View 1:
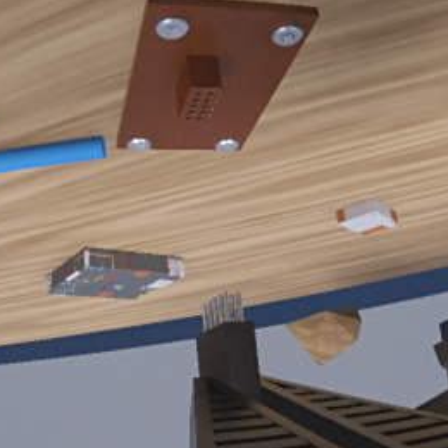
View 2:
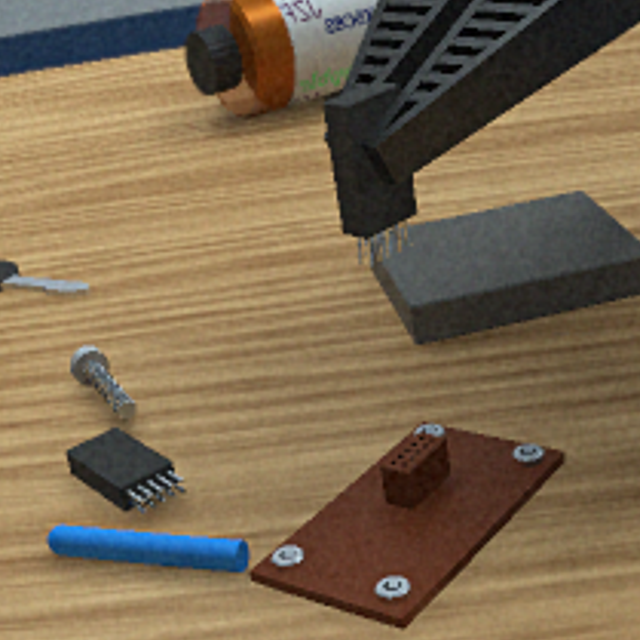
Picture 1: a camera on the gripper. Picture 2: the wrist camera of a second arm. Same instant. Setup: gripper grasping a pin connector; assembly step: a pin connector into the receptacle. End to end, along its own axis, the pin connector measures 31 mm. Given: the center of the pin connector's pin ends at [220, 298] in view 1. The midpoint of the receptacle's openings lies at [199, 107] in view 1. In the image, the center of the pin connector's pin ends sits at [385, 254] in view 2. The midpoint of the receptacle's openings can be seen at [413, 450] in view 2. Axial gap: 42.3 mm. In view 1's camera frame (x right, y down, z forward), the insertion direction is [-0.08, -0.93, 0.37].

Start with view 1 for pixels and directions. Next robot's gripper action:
Roll the pin connector 9.8° counterclockwise, as seen from its tail end. Then guide it straight in.

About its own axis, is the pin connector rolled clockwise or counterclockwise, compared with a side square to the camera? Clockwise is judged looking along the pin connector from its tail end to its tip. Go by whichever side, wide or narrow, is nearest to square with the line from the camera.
Clockwise
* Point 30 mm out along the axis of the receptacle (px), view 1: [213, 238]
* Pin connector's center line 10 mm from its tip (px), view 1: [225, 349]
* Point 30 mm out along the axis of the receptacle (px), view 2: [393, 314]
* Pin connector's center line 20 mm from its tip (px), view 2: [370, 152]
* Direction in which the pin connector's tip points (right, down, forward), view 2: [0.14, 0.91, 0.39]
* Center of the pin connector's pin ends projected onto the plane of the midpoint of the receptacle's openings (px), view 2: [413, 450]
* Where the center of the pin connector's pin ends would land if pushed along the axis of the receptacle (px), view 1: [199, 107]

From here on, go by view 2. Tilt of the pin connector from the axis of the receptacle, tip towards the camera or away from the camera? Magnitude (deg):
0.0°
